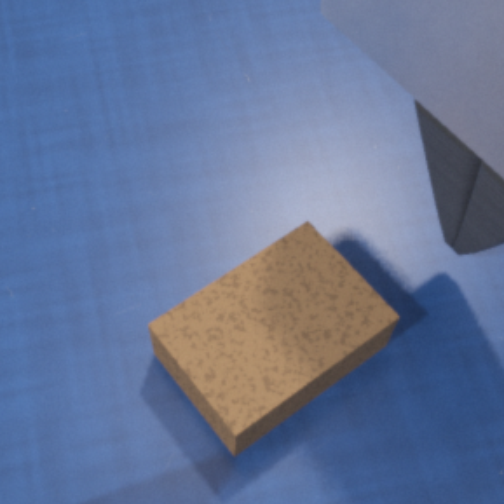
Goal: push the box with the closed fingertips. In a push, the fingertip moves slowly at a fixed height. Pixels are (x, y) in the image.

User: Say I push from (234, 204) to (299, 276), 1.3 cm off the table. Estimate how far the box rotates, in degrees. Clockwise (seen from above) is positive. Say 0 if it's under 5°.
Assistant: 22
